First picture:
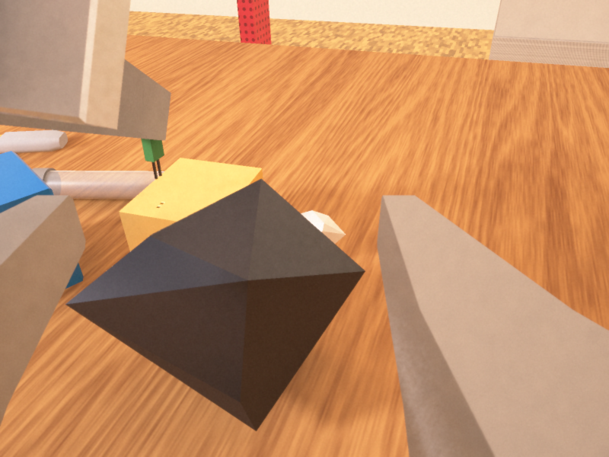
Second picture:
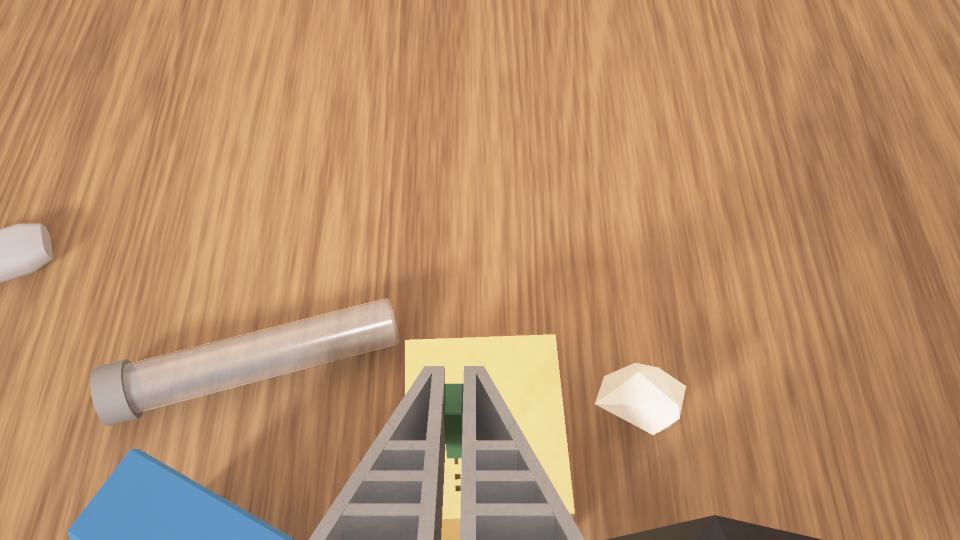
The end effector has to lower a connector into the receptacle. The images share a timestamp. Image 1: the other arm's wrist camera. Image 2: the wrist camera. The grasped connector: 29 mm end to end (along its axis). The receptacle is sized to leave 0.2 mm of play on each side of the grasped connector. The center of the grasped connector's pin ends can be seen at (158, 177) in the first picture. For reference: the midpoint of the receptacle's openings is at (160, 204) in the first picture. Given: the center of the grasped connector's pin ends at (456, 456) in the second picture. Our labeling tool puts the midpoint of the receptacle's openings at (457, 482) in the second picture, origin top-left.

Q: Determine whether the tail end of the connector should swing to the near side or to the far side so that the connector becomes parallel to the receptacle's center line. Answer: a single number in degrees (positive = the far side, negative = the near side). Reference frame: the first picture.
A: -2

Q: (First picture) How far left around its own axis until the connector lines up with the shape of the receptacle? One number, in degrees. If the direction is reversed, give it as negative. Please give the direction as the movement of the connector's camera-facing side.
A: -2

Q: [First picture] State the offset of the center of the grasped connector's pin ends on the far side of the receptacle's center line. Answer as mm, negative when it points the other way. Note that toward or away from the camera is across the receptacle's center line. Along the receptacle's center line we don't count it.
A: +2.1

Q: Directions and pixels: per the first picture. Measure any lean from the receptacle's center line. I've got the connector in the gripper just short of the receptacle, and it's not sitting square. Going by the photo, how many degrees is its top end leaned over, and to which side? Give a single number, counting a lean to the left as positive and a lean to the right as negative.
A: -2°

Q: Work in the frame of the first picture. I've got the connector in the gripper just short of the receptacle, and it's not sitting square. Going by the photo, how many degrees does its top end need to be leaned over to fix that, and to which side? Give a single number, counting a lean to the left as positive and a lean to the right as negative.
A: 2°
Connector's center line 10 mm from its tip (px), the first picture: (153, 150)
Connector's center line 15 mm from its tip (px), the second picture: (455, 429)
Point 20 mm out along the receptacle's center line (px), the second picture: (456, 453)
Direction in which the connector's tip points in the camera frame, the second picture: [0.00, 0.56, 0.83]
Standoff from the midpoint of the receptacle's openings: 9.8 mm
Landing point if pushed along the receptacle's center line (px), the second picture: (457, 470)
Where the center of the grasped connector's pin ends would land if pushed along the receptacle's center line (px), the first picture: (163, 201)
